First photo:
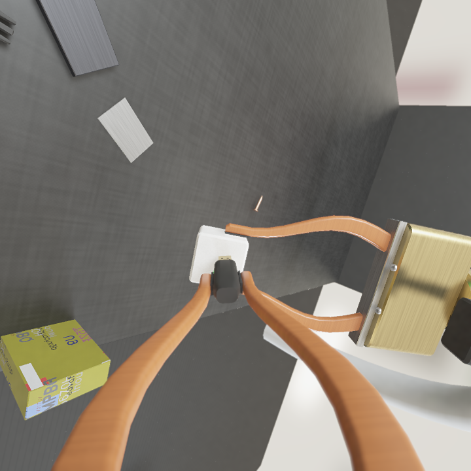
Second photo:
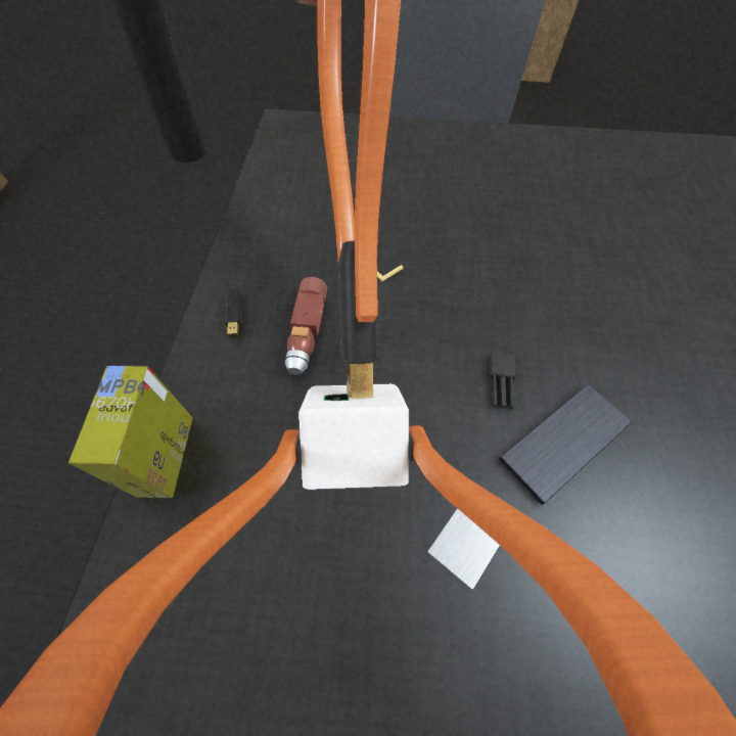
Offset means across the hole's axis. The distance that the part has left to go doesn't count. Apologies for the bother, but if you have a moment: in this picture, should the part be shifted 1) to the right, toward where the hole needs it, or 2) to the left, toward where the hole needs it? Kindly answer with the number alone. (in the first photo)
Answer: 2
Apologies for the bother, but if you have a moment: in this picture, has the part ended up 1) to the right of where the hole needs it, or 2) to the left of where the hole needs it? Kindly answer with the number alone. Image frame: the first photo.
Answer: 1
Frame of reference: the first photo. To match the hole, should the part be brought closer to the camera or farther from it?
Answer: Farther
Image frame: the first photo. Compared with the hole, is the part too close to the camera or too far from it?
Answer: Too close
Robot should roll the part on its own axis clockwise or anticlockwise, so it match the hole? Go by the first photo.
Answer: clockwise
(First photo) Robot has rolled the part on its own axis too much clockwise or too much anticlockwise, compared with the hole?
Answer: anticlockwise
